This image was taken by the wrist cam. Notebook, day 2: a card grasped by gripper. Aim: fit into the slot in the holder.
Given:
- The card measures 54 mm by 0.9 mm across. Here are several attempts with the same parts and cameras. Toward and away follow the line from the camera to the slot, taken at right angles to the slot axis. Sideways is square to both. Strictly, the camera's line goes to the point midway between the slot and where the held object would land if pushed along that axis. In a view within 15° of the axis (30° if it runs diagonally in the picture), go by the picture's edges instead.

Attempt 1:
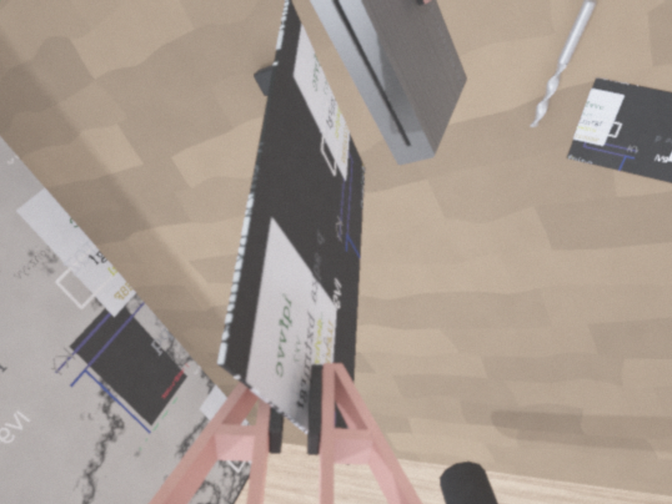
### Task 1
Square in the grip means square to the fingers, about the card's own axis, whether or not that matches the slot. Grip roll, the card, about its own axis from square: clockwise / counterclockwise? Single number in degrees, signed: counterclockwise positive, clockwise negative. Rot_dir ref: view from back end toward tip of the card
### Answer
24
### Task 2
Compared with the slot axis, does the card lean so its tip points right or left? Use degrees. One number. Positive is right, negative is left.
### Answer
-18
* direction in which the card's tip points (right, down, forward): [0.06, -0.86, 0.50]
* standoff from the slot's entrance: 16.4 mm

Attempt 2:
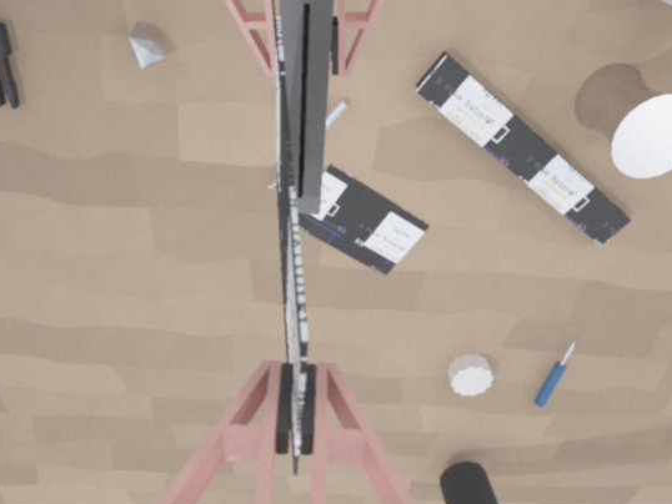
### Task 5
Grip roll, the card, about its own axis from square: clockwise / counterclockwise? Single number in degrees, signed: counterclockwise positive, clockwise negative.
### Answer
-1
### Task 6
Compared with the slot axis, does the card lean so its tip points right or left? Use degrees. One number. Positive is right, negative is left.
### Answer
-8
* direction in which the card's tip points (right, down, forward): [-0.11, -0.81, 0.58]
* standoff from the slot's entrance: 5.1 mm
